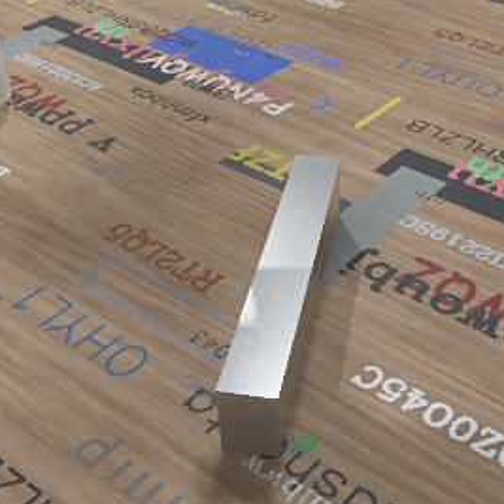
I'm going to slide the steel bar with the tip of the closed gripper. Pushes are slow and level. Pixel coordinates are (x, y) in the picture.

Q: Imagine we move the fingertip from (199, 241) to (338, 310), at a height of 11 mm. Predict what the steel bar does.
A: It slides, and turns clockwise by about 20° (seen from above).
